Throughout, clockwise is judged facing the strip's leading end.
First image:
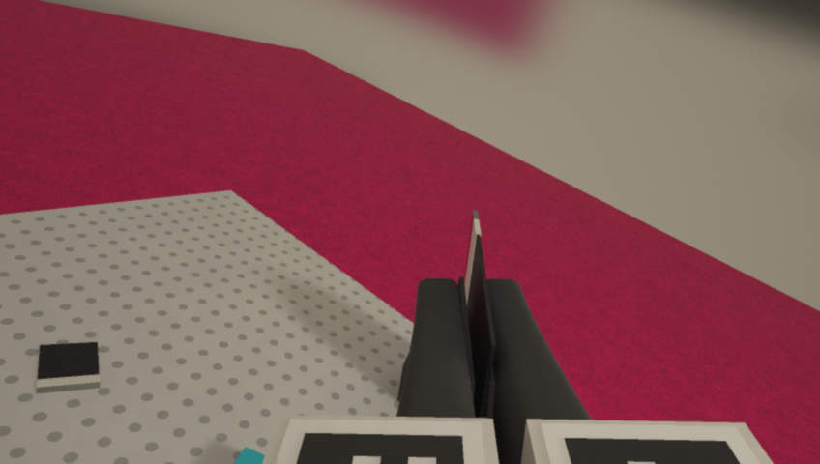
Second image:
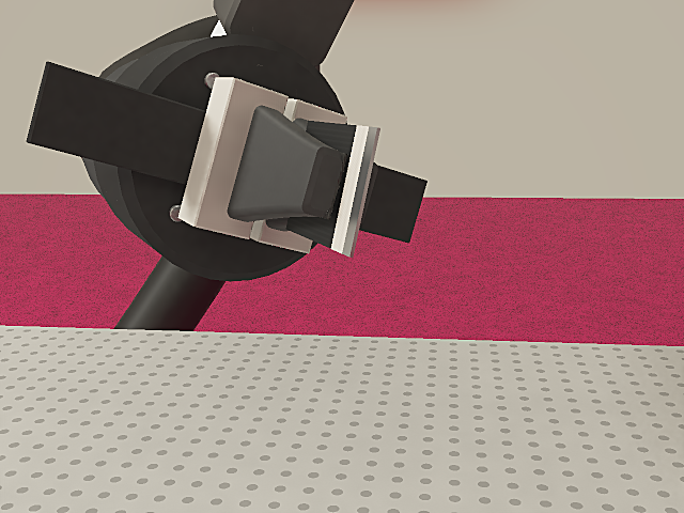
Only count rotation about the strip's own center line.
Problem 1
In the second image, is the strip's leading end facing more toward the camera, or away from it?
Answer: toward
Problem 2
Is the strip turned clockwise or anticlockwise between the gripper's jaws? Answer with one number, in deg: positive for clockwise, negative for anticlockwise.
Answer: -4
